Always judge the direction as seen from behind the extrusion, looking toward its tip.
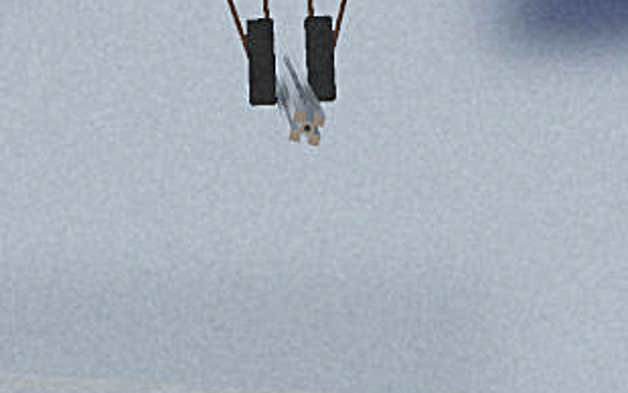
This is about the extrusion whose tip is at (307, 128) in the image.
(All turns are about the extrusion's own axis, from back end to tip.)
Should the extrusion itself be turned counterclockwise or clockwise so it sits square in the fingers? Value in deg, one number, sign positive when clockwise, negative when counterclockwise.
16
